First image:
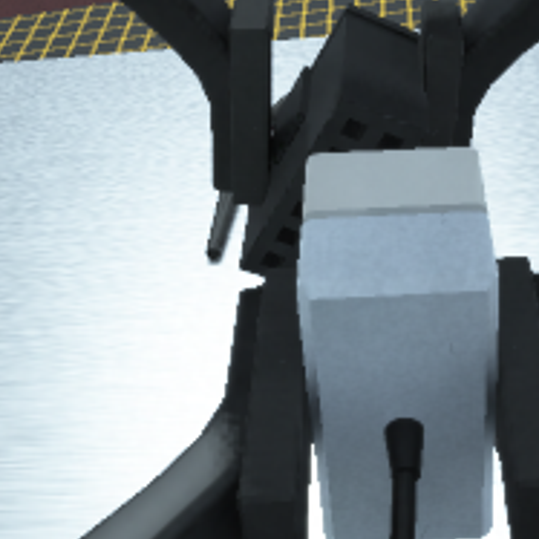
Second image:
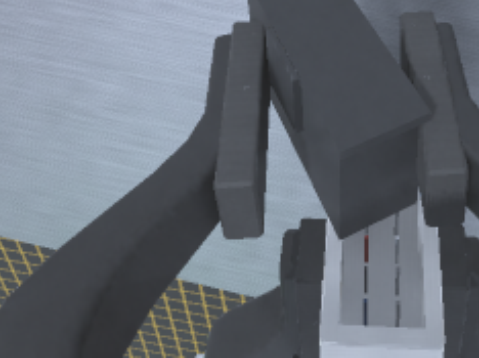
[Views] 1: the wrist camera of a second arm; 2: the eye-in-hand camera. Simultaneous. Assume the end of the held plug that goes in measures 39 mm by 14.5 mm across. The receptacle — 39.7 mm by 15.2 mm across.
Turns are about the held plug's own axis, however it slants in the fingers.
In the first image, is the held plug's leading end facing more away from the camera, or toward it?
toward
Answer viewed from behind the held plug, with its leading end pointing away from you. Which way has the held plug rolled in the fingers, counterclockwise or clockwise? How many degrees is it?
counterclockwise, 23°
